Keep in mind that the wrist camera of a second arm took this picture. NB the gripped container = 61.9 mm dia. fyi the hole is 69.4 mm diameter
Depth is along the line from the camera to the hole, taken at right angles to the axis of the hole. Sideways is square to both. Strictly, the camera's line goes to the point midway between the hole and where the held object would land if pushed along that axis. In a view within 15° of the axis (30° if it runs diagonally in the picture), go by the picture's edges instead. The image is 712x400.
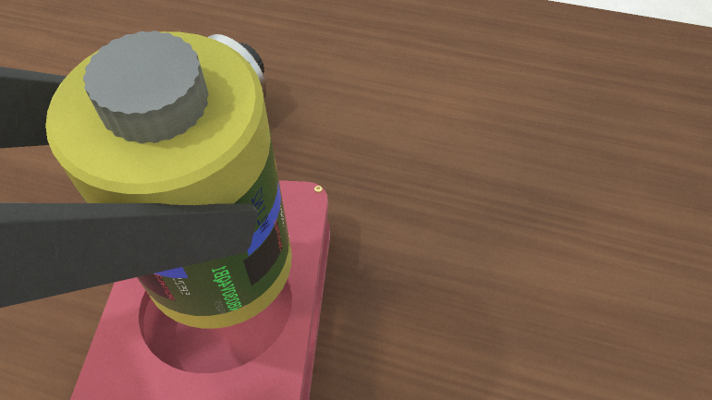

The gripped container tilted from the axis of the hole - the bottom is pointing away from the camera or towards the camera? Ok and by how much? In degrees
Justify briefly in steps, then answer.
If it were straight, the gripped container would be seen about 38° from end-on
It's seen about 31° from end-on
Its top leans 38 - 31 = 7° towards the camera, so its bottom points away from the camera
Final answer: 7° away

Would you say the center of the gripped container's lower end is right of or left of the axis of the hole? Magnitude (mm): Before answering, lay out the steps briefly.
Bottom at (219, 262), hole at (216, 303)
Gap along the axis ≈ 27.6 mm
Pushed straight in, it lands at (230, 297)
Its miss has a component of 15.5 px right
Scale that way ≈ 2.24 px/mm
Offset = 15.5 / 2.24 = 6.9 mm
Final answer: 6.9 mm right
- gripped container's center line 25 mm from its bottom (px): (207, 232)
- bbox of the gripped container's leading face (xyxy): [150, 205, 287, 325]
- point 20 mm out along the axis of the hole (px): (207, 279)
